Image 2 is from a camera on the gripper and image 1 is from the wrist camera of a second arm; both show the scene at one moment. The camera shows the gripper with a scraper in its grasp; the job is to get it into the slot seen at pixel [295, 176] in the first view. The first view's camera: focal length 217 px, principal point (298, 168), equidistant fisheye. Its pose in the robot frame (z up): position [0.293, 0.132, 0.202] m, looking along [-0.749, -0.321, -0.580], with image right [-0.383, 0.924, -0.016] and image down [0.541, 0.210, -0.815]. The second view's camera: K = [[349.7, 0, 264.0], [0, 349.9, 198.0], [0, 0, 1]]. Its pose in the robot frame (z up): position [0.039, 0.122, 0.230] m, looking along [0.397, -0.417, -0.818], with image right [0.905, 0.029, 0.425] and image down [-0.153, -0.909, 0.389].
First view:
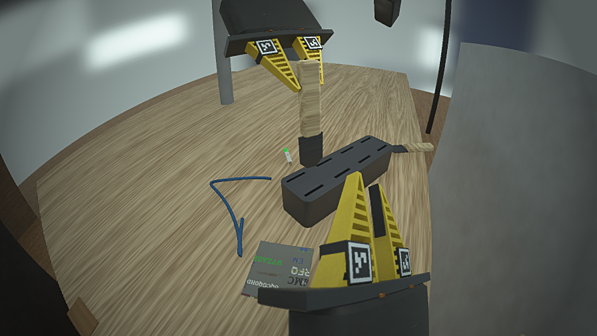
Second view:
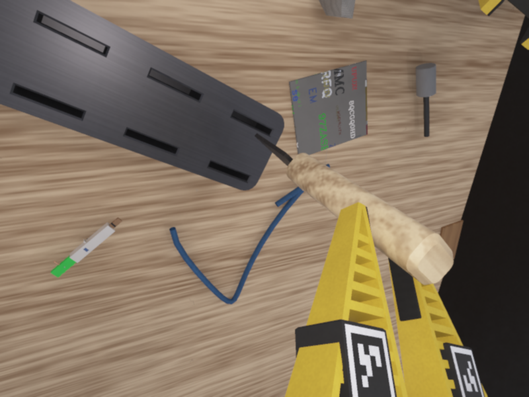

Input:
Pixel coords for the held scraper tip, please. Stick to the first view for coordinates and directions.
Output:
(311, 166)
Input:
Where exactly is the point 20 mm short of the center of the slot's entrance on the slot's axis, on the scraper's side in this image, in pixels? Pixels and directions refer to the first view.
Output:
(295, 162)
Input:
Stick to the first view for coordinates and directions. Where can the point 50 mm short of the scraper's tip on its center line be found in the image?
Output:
(310, 122)
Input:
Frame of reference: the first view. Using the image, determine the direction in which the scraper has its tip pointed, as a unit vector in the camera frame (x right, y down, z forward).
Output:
[0.05, 0.82, 0.57]
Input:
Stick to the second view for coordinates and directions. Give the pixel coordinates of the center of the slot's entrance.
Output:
(230, 172)
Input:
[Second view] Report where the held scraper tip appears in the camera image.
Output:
(265, 145)
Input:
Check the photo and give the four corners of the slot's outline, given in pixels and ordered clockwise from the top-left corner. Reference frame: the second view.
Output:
(211, 161), (249, 176), (247, 181), (208, 167)
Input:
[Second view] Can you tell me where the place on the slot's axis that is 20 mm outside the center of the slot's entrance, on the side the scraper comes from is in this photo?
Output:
(242, 183)
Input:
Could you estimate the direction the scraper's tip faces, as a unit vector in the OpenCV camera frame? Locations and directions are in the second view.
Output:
[-0.43, -0.42, 0.80]
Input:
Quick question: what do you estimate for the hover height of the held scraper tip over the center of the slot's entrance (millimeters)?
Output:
26.7 mm
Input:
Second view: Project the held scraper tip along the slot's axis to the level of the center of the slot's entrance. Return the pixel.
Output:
(245, 132)
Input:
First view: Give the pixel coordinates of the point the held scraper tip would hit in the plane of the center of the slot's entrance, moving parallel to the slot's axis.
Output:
(311, 186)
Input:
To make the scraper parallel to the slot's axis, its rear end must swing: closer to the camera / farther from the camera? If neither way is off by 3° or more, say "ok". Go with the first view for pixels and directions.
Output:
ok
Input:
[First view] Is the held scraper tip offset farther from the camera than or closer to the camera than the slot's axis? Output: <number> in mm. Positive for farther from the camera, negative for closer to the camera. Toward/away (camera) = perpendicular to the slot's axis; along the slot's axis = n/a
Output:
-17.8
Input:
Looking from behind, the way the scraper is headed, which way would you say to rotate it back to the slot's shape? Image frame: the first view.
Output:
Counterclockwise.
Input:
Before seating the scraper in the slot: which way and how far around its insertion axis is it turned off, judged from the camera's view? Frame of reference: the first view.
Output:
clockwise 15°
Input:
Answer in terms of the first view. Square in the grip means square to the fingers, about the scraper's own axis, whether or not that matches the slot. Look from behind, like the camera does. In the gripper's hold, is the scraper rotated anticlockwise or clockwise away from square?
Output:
It's rotated clockwise by 11 degrees.
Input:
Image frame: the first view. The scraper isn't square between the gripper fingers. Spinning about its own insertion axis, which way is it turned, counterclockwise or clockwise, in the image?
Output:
clockwise
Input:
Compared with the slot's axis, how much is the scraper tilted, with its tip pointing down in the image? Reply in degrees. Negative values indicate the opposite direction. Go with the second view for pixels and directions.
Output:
-2
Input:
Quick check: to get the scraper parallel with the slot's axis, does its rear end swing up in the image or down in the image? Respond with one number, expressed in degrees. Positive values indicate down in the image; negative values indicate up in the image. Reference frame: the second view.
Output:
-2
